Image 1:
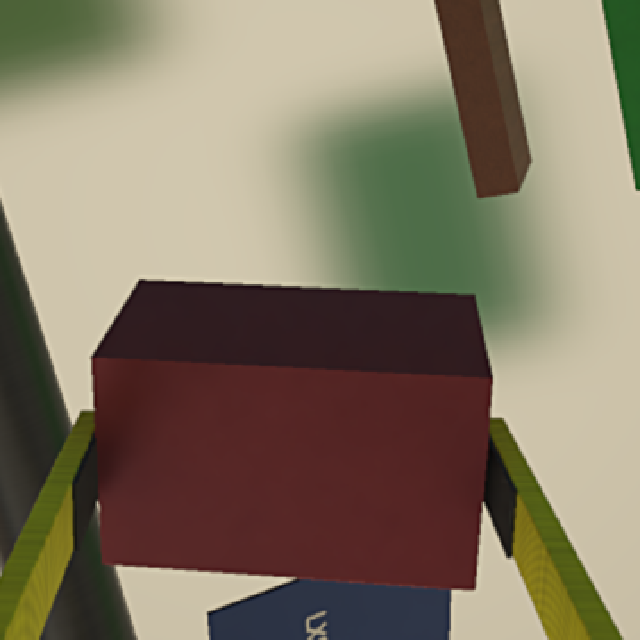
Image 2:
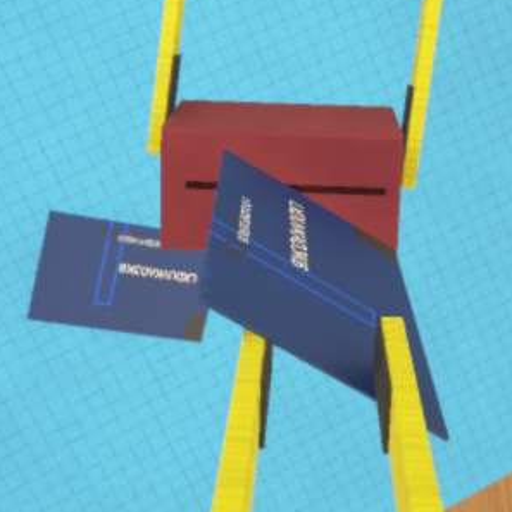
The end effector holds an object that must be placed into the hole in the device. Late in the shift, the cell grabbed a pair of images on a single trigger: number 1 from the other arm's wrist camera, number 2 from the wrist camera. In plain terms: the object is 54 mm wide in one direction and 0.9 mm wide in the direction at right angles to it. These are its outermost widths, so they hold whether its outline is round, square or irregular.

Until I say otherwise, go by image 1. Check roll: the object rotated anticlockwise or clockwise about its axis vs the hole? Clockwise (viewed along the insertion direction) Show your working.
Across its tip, its midline runs from [214, 610] to [446, 522]
Matched to the hole, that would run from [206, 559] to [469, 569]
So it's rolled about 31° clockwise
So: clockwise
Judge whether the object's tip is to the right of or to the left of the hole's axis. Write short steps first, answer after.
Tip at [336, 564], hole at [301, 528]
Gap along the axis ≈ 8.3 mm
Pushed straight in, it lands at [337, 528]
Its miss has a component of 35.9 px to the right
Scale that way ≈ 5.2 px/mm
Offset = 35.9 / 5.2 = 6.9 mm
So: right
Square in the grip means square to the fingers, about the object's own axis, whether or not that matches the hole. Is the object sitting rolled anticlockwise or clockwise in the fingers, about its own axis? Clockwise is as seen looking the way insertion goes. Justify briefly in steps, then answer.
Across its tip, its midline runs from [214, 610] to [446, 522]
Square in the fingers, that would run from [206, 559] to [469, 569]
So it's rolled about 31° clockwise
So: clockwise
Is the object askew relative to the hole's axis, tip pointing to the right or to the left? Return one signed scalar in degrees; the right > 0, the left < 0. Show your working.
Tip at [336, 564]
10 mm back along its center line: [337, 604]
If it were straight, that would be at [335, 606]
The difference has a component of 2.3 px to the right
At about 5.04 px/mm, that's 2.3 / 5.04 = 0.5 mm
Its rear end leans asin(0.5 / 10) = 3° that way, so its tip points to the left
So: -3
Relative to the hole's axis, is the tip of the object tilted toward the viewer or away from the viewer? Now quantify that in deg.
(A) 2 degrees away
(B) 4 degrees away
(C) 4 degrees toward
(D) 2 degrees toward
C
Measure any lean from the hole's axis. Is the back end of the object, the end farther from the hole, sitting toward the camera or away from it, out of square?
Away from it
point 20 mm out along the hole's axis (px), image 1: [300, 614]
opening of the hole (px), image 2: [286, 188]
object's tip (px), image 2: [310, 200]
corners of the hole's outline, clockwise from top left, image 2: [186, 180], [386, 188], [386, 196], [186, 188]
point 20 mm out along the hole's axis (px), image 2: [283, 210]
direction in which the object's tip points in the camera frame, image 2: [-0.02, -0.27, 0.96]
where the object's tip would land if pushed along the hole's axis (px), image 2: [310, 192]
